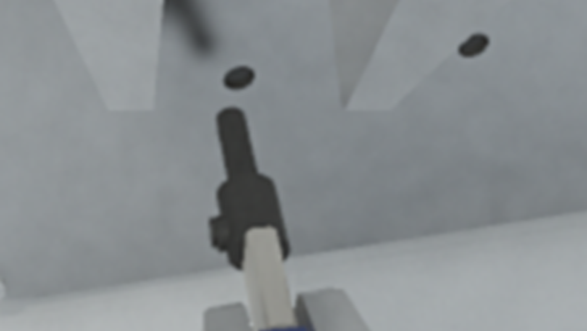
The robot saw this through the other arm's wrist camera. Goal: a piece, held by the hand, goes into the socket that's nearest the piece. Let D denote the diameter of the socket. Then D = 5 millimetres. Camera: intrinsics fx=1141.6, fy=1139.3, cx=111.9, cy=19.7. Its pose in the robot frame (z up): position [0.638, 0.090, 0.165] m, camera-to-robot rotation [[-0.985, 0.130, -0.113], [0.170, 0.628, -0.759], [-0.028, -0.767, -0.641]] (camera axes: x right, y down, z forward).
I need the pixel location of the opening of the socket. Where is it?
[239, 78]
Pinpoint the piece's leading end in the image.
[230, 116]
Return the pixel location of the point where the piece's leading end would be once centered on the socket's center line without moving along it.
[252, 113]
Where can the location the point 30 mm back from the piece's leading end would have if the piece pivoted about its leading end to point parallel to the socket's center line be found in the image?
[289, 283]
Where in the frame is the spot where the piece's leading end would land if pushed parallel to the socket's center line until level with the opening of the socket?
[217, 81]
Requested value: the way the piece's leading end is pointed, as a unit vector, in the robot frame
[-0.09, -0.99, 0.05]
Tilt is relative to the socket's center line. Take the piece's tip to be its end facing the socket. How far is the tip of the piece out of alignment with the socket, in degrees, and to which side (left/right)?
6 degrees, right
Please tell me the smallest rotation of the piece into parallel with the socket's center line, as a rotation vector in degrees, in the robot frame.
[3, 0, 5]
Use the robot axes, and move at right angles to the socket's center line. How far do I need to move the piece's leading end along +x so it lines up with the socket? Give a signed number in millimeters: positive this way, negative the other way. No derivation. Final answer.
-3.4
